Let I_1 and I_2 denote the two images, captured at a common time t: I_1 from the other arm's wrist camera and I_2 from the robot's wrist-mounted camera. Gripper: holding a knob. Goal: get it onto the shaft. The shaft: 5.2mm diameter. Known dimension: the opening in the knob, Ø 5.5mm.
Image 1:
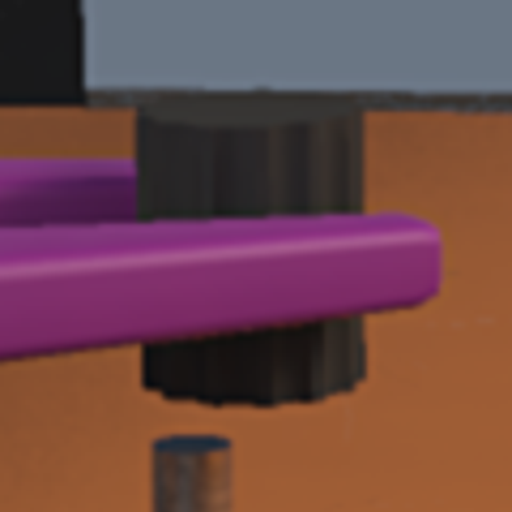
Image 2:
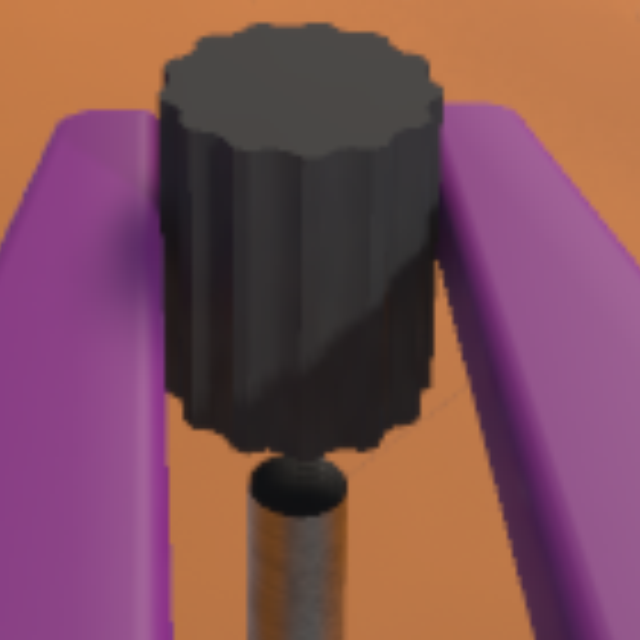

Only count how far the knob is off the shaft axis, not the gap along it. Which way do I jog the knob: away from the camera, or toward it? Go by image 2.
toward
